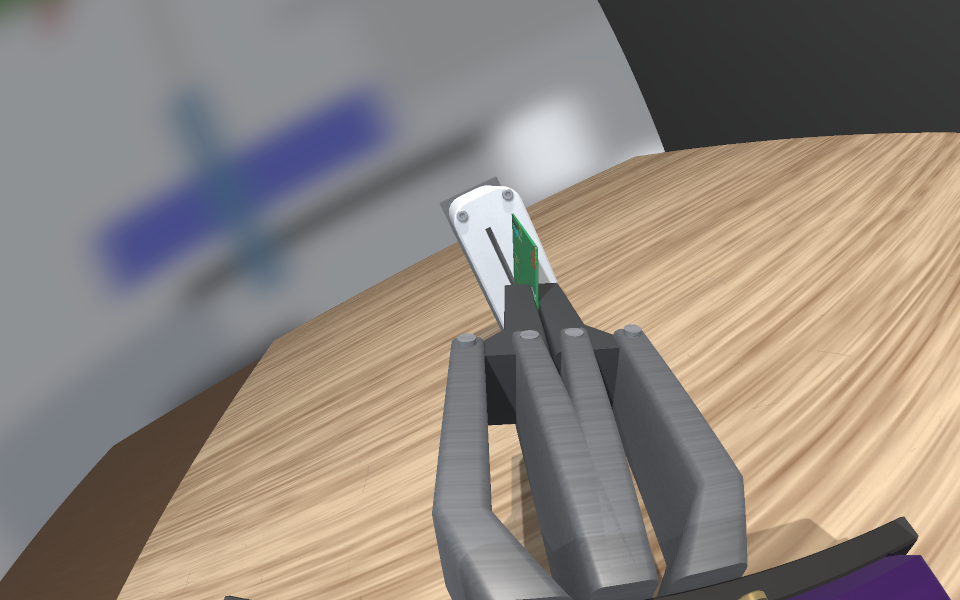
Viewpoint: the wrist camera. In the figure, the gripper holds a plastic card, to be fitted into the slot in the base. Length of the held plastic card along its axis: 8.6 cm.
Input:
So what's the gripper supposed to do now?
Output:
Tilt the plastic card's rear end 6° right and 3° up in the image, pivoting on its tip. Twist it 22° counterclockwise, as seen from its rear end. Shift the plastic card 6.0 mm down in the image. Then push it straight in.
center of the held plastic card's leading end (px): [514, 268]
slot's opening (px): [511, 278]
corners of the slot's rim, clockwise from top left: [485, 229], [490, 227], [535, 325], [530, 327]
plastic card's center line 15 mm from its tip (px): [517, 276]
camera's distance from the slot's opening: 22.6 cm
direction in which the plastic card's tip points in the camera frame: [0.00, -0.32, 0.95]
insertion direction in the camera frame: [-0.10, -0.27, 0.96]
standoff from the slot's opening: 4.9 mm
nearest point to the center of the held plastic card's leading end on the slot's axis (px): [513, 281]
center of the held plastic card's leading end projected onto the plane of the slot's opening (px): [512, 267]
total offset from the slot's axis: 6.0 mm
